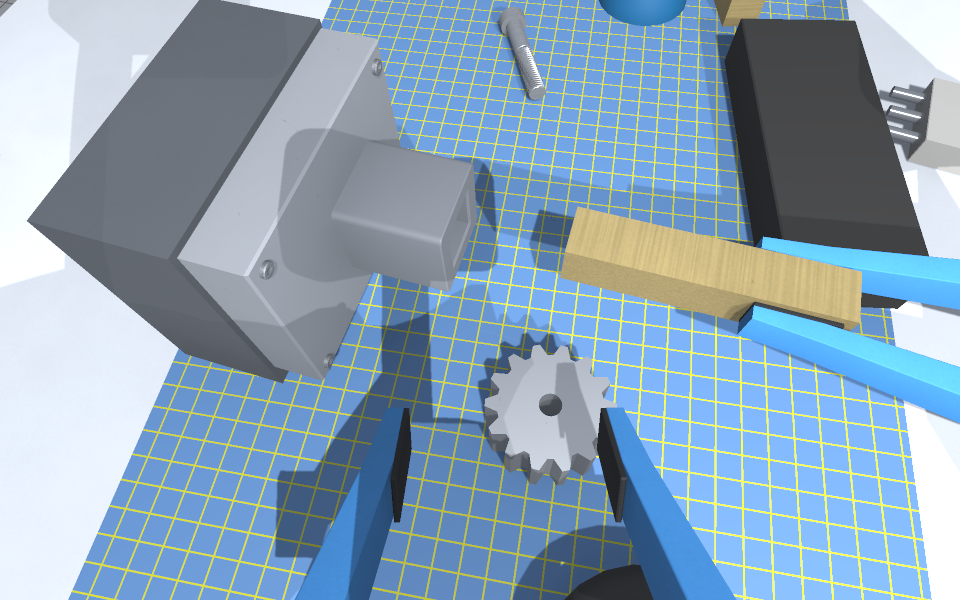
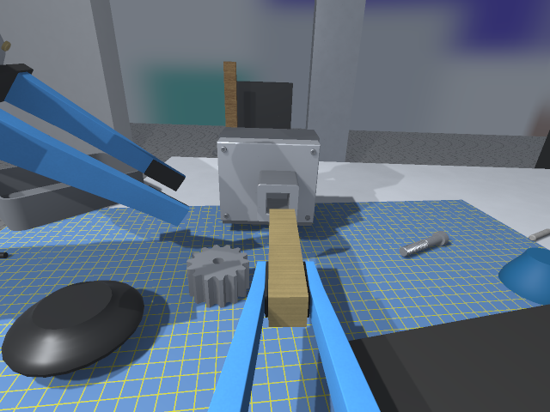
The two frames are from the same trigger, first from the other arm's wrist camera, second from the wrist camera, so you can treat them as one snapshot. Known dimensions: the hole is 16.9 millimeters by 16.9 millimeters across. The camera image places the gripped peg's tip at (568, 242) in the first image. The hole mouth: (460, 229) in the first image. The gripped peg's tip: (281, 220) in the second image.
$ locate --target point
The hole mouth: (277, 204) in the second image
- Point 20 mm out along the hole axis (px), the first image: (522, 244)
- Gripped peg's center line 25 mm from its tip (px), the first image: (651, 262)
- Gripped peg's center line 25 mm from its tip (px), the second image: (283, 240)
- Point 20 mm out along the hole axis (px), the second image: (278, 215)
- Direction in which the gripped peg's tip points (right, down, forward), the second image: [-0.01, -0.43, 0.90]
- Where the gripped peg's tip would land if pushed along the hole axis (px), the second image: (280, 199)
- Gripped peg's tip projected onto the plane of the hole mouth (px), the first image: (462, 217)
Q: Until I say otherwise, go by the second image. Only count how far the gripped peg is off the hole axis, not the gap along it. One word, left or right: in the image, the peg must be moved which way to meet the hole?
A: left
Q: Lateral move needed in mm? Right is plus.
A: -2.4 mm
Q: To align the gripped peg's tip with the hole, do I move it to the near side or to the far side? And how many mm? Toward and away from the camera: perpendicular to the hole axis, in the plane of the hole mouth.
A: Far side, 3.6 mm
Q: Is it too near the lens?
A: Yes
